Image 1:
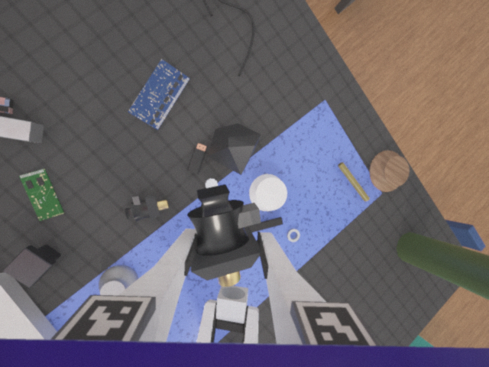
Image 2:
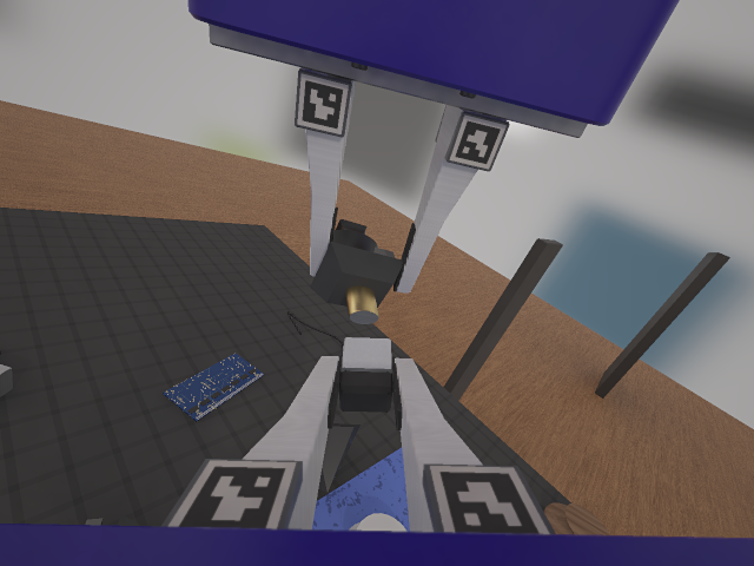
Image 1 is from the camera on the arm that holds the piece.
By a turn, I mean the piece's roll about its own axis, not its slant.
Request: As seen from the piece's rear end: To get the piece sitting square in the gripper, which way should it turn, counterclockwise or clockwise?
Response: clockwise
